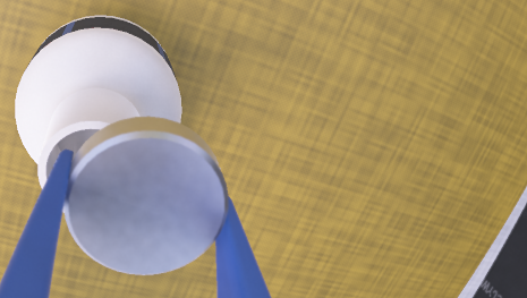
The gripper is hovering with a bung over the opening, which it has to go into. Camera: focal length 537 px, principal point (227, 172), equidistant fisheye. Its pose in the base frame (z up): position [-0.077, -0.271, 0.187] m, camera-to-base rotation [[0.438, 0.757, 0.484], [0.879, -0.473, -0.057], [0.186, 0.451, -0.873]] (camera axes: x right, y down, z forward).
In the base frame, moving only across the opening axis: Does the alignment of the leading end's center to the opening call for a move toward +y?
No
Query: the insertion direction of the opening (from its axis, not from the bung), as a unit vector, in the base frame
[0.00, 0.00, -1.00]
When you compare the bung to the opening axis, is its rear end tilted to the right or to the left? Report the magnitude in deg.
Left, 0.1°
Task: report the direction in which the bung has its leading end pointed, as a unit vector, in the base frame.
[0.01, -0.01, -1.00]
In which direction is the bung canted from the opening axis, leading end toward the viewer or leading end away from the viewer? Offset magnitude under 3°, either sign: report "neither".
neither
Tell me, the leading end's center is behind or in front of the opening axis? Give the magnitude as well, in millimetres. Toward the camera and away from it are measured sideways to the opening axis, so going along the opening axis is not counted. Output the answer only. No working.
In front, 6.6 mm
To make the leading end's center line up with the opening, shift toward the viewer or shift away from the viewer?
Away
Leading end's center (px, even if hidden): (141, 156)
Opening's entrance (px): (92, 173)
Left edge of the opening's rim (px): (45, 173)
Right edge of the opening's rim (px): (139, 172)
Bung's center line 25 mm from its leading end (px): (146, 209)
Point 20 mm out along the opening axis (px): (89, 215)
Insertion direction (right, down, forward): [-0.19, -0.45, 0.87]
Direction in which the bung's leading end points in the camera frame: [-0.18, -0.44, 0.88]
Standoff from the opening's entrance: 4.5 mm
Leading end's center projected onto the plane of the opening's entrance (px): (140, 148)
